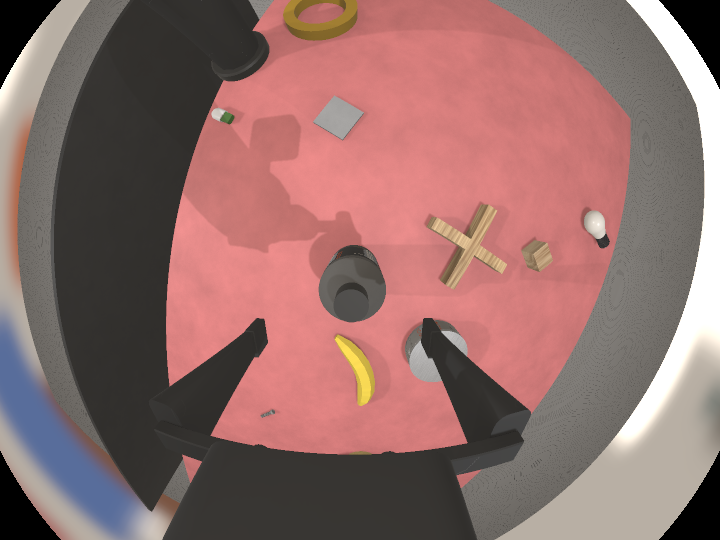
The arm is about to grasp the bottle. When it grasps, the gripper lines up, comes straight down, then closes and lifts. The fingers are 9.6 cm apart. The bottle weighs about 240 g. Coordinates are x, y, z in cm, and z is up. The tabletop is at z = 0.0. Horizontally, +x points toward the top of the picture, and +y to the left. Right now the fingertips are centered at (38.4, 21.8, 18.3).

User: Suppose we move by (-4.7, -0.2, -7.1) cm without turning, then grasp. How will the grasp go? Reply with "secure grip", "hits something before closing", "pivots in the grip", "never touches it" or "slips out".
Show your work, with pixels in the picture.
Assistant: Open fingertips: (299, 342) and (401, 341)
Their height above the table: 11.1 cm
Way in: clear.
Between the pads: nothing. They close 2.4 cm to the side of it.
Answer: never touches it
